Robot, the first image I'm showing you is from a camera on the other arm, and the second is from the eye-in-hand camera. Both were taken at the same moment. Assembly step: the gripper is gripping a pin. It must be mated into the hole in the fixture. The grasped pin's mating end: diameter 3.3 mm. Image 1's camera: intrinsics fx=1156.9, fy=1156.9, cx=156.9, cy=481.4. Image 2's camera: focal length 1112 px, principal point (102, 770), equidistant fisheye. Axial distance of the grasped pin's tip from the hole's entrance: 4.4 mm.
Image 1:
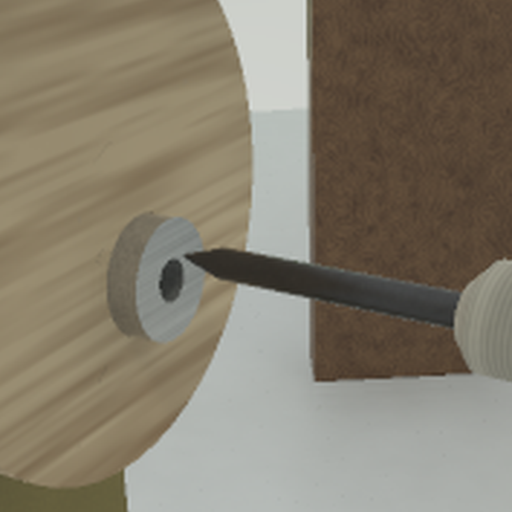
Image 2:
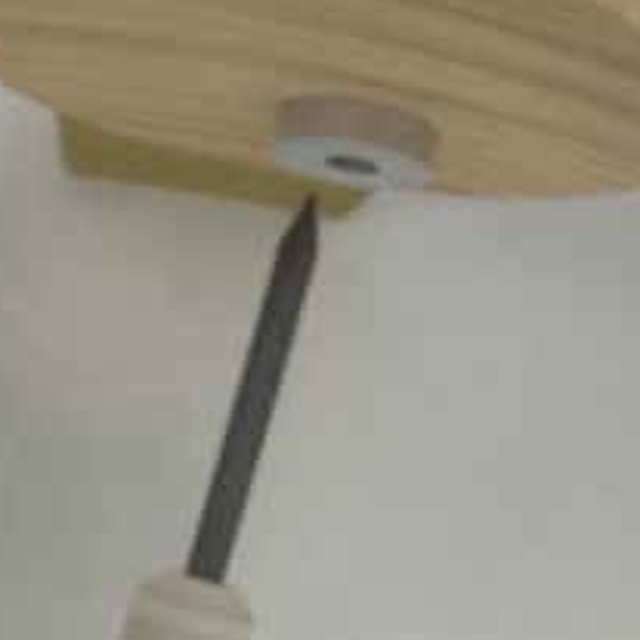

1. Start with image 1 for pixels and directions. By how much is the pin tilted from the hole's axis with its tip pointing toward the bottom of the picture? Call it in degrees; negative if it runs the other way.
-2

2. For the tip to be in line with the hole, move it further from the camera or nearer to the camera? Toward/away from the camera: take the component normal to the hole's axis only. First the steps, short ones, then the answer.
Image 1: tip at (185, 256), hole at (171, 280)
Image 2: tip at (314, 193), hole at (351, 165)
Let g be the gap along the axis, d the offset away from image 1's camera, and s the offset downward in image 1
s ≈ -2.8 mm
In image 1 it looks 1.0 mm out along the axis: 0.84 g + 0.54 d + 0.01 s = 1.0
In image 2 it looks -2.6 mm across the axis (right is positive): 0.83 d - 0.56 s = -2.6
Solving: g = 4.5 mm, d = -5.0 mm
Answer: further

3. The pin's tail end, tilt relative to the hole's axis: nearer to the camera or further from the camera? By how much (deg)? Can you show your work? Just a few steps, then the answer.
If it were straight, the pin would be seen about 58° from end-on
It's seen about 51° from end-on
Its tail end leans 58 - 51 = 7° nearer to the camera, so its tip points further from the camera
Answer: nearer, 7°

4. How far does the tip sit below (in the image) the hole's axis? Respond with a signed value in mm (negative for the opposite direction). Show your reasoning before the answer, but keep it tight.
Tip at (185, 256), hole at (171, 280)
Gap along the axis ≈ 4.4 mm
Pushed straight in, it lands at (150, 250)
Its miss has a component of 26.2 px toward the top of the picture
Scale that way ≈ 9.42 px/mm
Offset = 26.2 / 9.42 = 2.8 mm
Answer: -2.8
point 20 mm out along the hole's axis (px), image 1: (336, 308)
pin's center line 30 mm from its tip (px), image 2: (211, 550)
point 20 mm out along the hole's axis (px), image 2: (317, 392)
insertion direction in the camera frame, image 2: [0.15, -0.95, -0.29]
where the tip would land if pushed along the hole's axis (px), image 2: (321, 142)
